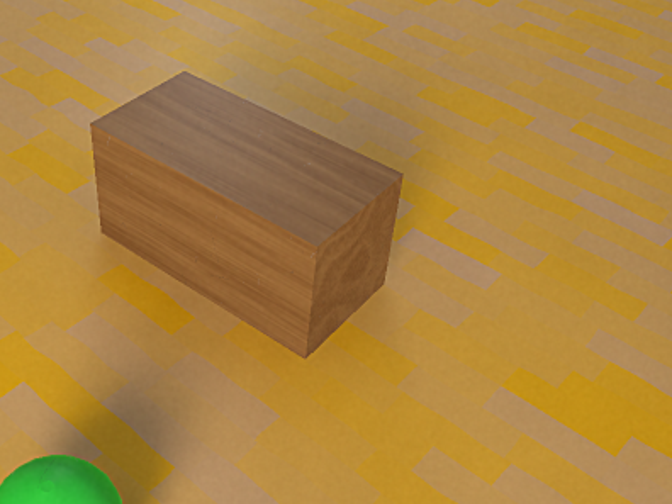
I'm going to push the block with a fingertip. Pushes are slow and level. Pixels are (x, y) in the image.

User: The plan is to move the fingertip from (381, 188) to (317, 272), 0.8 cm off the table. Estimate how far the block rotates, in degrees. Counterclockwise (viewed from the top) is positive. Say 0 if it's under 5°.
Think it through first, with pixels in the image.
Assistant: In the image, it goes mostly down.
The center of mass is at (240, 205). Projected to the push's height, it's at (239, 245).
The push's line passes right of the center of mass.
Pushing down, right of the center of mass, turns it clockwise.
Answer: -32
